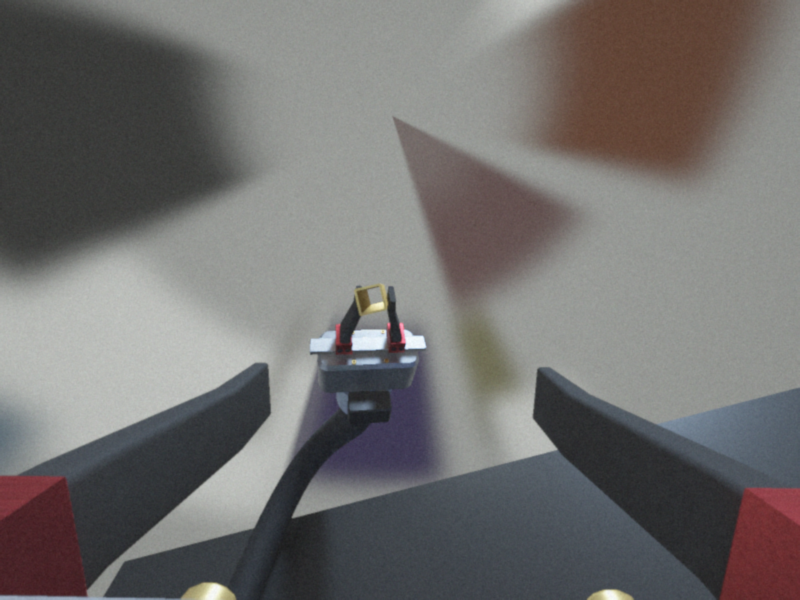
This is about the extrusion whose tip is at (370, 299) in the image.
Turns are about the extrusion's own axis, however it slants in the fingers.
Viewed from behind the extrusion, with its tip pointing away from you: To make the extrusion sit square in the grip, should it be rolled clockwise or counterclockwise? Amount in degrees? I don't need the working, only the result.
counterclockwise, 13.6 deg

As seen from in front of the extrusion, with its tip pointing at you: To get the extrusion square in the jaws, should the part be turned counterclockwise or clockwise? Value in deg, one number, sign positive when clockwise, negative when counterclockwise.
13.6

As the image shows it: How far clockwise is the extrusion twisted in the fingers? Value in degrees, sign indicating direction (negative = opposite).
-13.6
